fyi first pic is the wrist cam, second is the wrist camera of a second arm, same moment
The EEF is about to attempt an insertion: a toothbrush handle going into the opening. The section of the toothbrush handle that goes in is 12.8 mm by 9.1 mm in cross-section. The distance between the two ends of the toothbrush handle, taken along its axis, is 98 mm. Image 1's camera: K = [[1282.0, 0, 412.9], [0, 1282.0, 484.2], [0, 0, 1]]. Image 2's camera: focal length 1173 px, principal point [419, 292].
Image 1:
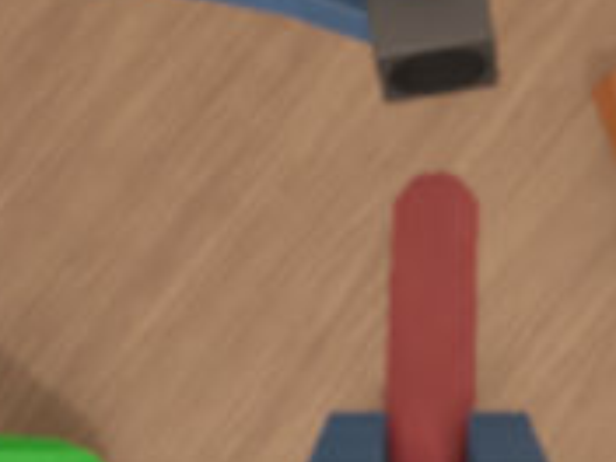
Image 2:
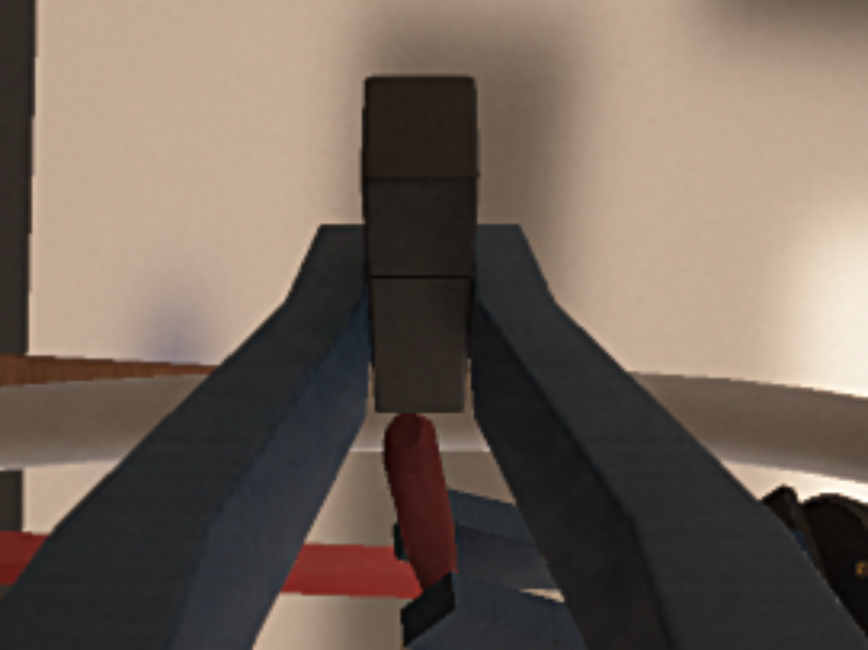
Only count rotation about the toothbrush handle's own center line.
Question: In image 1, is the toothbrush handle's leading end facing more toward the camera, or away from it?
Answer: Away
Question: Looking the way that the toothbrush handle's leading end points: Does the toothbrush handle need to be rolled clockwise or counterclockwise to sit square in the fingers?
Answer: Clockwise
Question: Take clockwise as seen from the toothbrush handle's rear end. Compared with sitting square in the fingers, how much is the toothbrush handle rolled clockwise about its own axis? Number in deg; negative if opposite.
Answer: -9.4
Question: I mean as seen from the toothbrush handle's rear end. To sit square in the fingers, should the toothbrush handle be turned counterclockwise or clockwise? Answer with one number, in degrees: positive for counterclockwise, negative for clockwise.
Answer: -9.4
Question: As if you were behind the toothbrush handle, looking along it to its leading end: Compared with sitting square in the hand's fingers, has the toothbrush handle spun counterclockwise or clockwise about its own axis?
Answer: Counterclockwise
